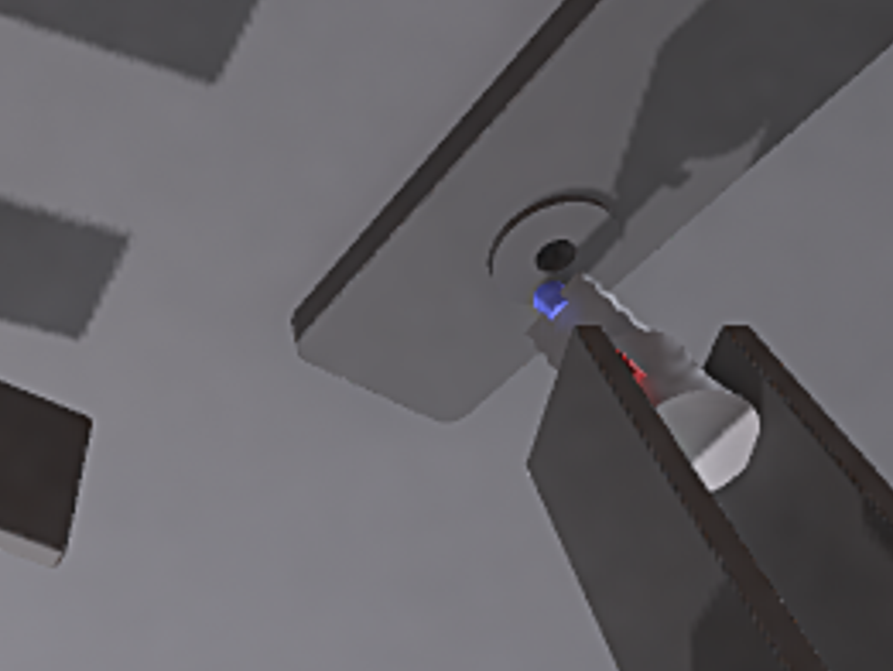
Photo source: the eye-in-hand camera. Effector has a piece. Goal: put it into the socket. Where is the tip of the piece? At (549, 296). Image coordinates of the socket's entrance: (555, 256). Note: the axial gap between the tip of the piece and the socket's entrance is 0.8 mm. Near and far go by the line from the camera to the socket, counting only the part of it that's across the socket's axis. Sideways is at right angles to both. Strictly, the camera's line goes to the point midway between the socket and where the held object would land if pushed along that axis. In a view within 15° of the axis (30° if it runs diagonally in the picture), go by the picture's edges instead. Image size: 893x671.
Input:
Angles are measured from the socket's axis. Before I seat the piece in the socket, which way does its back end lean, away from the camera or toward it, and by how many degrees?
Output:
Toward the camera, by 12.5 degrees.

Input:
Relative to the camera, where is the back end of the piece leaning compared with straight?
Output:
Toward the camera

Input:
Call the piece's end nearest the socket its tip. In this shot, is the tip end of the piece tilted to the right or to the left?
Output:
It's tilted to the left.

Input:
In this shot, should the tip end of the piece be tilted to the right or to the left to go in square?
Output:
It should be tilted to the right.

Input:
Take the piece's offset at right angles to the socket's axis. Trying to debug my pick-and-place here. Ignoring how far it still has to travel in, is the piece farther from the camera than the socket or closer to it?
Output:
Farther

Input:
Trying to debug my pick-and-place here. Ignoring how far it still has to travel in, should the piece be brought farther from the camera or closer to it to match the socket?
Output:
Closer

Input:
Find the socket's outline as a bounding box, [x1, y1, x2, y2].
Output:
[535, 239, 576, 272]

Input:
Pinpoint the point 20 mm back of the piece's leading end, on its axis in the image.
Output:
(603, 353)

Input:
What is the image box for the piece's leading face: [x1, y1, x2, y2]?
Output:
[532, 280, 566, 311]

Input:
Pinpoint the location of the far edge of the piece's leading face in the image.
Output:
(557, 308)

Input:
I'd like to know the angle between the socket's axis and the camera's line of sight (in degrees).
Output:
41.9°

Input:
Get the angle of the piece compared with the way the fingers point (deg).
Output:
9.6°

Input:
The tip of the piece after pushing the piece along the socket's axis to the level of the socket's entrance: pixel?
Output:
(548, 293)
